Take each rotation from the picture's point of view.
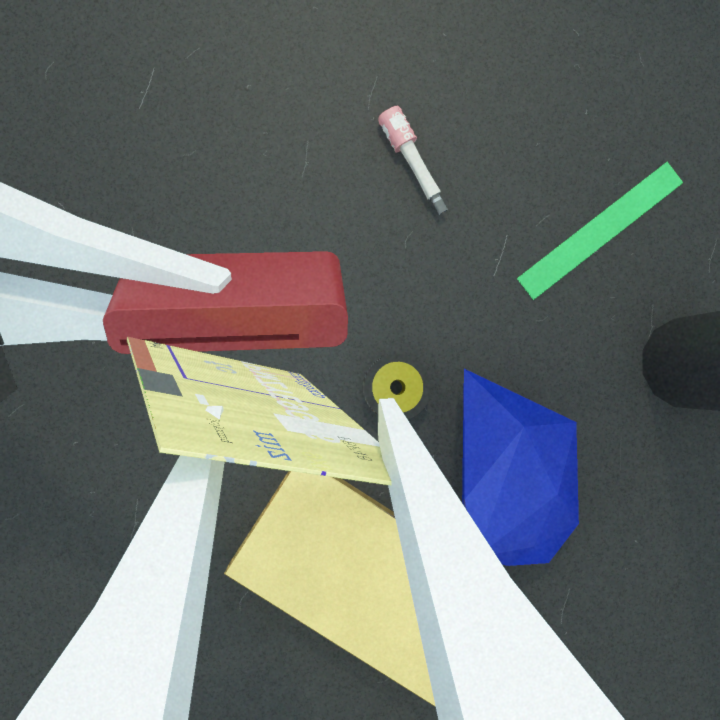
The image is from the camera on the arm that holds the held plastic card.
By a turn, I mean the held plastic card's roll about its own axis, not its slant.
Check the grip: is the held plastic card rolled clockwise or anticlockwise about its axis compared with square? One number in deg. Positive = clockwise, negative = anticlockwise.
19
